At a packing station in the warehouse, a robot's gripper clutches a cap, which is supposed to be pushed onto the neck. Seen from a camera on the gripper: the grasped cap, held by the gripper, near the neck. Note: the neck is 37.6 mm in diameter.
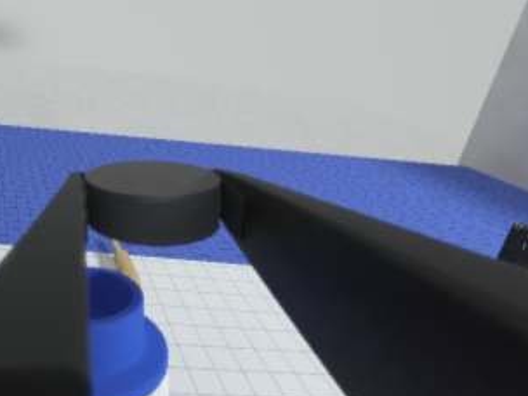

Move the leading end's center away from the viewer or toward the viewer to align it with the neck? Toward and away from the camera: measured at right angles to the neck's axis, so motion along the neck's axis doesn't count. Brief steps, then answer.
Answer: Leading end at (151, 219), neck at (87, 292)
Gap along the axis ≈ 23.7 mm
Pushed straight on, it lands at (151, 286)
Its miss has a component of 7.6 px away from the viewer
Scale that way ≈ 1.56 px/mm
Offset = 7.6 / 1.56 = 4.9 mm
Answer: Toward
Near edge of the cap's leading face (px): (156, 247)
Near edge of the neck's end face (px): (82, 324)
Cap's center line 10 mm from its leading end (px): (151, 190)
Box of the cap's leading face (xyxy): [86, 198, 219, 247]
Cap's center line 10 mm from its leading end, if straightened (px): (151, 190)
